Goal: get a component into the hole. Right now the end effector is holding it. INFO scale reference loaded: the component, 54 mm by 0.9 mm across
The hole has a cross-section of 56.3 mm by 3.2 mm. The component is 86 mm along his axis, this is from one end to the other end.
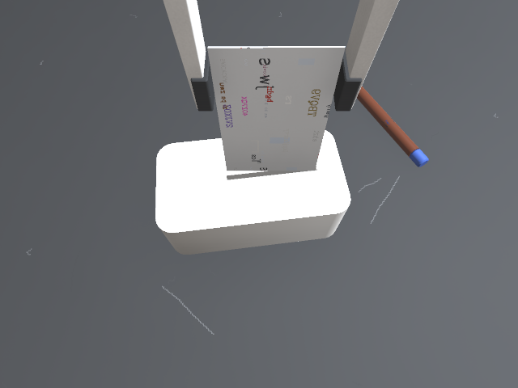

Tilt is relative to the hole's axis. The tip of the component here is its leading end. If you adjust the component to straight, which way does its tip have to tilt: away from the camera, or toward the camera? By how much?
Away from the camera, 3 degrees
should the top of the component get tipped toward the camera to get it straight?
yes
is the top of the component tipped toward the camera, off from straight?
no
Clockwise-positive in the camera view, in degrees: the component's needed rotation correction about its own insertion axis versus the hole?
-7°
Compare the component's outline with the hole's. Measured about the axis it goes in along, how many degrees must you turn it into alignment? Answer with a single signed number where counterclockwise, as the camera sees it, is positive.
+7 degrees
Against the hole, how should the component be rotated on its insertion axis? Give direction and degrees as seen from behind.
Anticlockwise 7°
